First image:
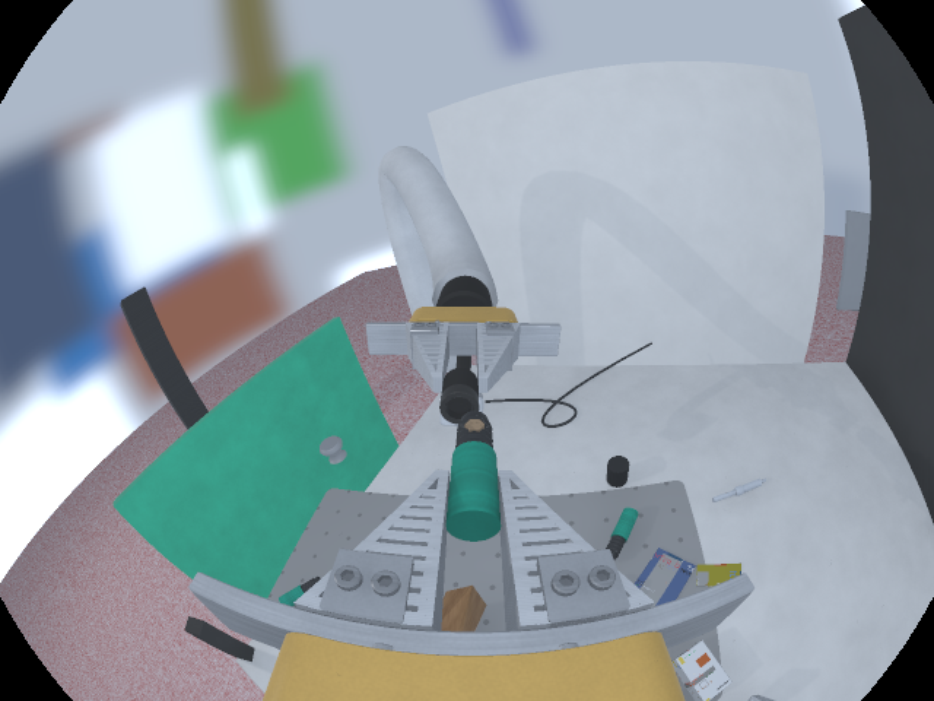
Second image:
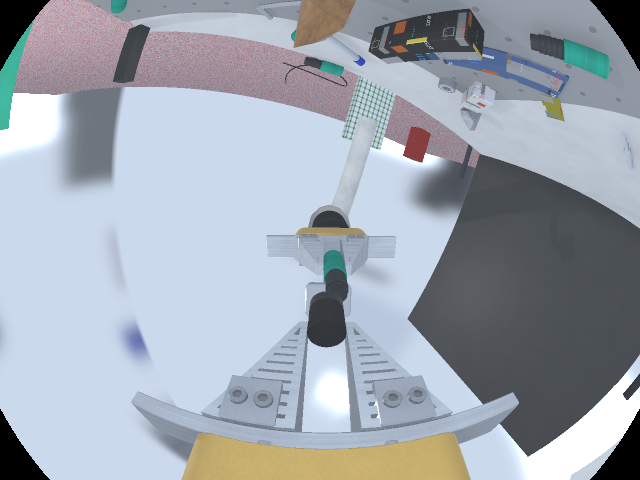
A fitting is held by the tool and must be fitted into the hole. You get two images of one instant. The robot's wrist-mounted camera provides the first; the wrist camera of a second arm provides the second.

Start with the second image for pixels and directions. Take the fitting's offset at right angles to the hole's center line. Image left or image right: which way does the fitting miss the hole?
Image right

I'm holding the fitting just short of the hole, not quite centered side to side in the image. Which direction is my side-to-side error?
Rightward.

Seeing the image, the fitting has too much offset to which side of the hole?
The right

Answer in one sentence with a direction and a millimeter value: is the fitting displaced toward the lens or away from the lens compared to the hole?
It is displaced 1.9 mm away from the lens.
